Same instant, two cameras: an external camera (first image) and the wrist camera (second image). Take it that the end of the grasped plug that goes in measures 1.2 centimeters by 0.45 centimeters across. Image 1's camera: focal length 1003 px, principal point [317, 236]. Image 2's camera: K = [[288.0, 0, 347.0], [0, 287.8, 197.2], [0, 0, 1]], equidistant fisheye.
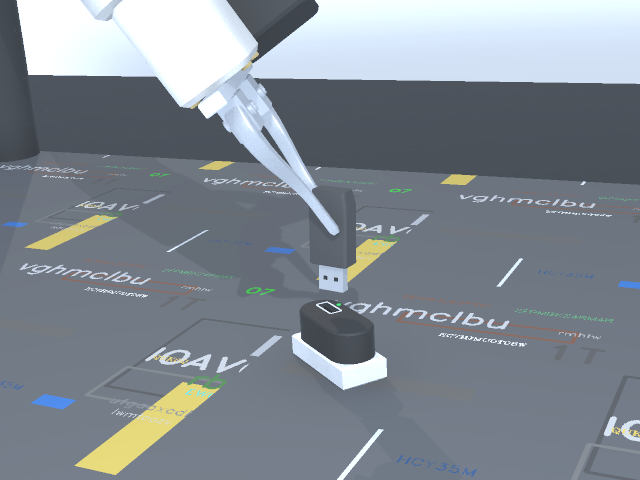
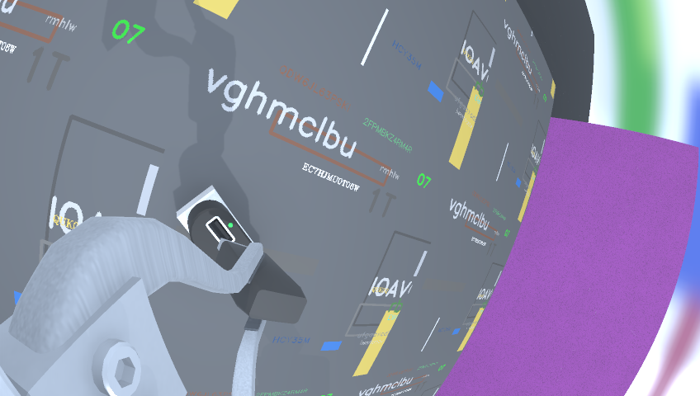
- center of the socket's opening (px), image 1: [328, 307]
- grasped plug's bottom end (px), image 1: [333, 289]
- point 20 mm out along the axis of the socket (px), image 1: [326, 264]
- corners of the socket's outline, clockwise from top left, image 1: [317, 304], [326, 302], [340, 310], [330, 313]
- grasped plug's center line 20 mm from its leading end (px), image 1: [332, 245]
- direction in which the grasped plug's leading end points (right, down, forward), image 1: [0.02, 0.96, 0.28]
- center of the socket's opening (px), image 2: [220, 232]
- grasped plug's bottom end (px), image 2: [232, 247]
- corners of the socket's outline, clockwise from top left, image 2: [207, 224], [216, 217], [233, 239], [224, 246]
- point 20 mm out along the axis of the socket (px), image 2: [231, 252]
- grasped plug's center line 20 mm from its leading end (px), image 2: [248, 268]
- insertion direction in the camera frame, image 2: [-0.56, -0.24, 0.79]
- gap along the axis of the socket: 9.6 mm
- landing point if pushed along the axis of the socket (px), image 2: [227, 238]
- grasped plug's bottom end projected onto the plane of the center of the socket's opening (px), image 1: [334, 310]

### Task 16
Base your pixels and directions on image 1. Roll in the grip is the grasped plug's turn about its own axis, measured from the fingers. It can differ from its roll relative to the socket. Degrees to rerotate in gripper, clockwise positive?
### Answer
-29°

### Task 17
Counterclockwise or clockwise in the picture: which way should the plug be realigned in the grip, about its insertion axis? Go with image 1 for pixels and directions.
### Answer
counterclockwise

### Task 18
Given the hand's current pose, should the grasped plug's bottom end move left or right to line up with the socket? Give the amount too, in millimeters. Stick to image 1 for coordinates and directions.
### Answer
2.5 mm left

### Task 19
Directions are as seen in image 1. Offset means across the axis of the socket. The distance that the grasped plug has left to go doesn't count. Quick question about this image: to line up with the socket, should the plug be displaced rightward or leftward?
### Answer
It should be displaced leftward.

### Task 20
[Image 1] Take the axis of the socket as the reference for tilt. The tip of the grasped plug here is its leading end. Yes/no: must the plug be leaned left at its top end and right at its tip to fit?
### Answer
yes

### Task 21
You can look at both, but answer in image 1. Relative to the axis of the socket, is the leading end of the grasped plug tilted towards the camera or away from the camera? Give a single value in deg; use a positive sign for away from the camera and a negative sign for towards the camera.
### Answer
-1

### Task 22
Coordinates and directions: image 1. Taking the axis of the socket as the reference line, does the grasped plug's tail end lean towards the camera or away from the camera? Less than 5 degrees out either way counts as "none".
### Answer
none

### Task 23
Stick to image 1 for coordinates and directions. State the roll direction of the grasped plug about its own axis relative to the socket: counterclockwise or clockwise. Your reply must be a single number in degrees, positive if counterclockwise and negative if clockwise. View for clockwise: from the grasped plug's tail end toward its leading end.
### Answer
31

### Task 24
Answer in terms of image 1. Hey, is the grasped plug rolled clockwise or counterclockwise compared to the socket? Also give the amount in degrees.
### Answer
31 degrees counterclockwise

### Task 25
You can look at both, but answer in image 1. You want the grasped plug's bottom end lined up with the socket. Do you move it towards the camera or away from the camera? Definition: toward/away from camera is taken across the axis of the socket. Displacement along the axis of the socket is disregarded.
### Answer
away

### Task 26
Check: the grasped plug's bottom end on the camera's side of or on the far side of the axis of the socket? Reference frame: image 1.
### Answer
camera's side

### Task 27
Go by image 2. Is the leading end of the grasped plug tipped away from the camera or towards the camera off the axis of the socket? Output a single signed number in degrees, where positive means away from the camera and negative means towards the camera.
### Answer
1

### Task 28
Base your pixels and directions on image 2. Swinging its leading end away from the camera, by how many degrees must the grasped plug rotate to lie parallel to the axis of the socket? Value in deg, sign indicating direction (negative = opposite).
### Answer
-1

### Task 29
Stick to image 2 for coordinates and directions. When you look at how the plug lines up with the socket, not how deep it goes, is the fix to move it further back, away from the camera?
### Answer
No

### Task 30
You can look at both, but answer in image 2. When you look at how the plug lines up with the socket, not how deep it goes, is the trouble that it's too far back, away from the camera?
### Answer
Yes
